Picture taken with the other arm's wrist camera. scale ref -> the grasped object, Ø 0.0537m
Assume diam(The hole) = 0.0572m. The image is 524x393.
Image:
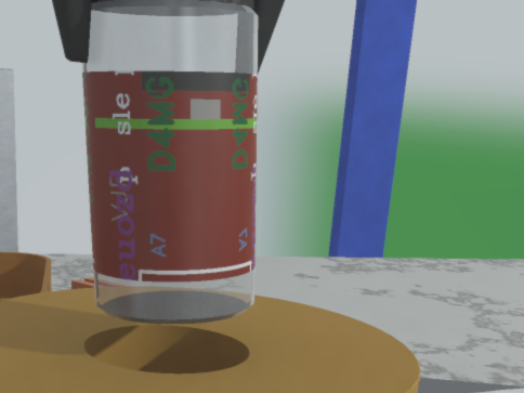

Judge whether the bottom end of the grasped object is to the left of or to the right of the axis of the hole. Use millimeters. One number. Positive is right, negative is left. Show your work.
Lower end at (175, 306), hole at (167, 347)
Gap along the axis ≈ 14.7 mm
Pushed straight in, it lands at (173, 347)
Its miss has a component of 6.1 px right
Scale that way ≈ 2.89 px/mm
Offset = 6.1 / 2.89 = 2.1 mm
Final answer: 2.1

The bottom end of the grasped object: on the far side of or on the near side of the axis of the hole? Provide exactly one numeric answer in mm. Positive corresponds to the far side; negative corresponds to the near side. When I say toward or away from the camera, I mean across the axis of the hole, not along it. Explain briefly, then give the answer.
Lower end at (175, 306), hole at (167, 347)
Gap along the axis ≈ 14.7 mm
Pushed straight in, it lands at (173, 347)
Its miss has a component of 0.2 px to the far side
Scale that way ≈ 0.84 px/mm
Offset = 0.2 / 0.84 = 0.2 mm
Final answer: 0.2

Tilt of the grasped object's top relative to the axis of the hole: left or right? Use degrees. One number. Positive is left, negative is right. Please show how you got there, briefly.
Lower end at (175, 306)
50 mm back along its center line: (172, 152)
If it were straight, that would be at (182, 152)
The difference has a component of 10.0 px left
At about 3.14 px/mm, that's 10.0 / 3.14 = 3.2 mm
Its top leans asin(3.2 / 50) = 4° that way, so its lower end points right
Final answer: 4

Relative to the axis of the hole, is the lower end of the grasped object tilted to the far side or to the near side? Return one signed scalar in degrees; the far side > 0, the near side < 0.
-1

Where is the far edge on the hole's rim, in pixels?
(168, 325)

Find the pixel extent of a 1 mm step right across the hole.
2.9

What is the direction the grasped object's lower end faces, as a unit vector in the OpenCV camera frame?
[-0.01, 0.93, 0.36]
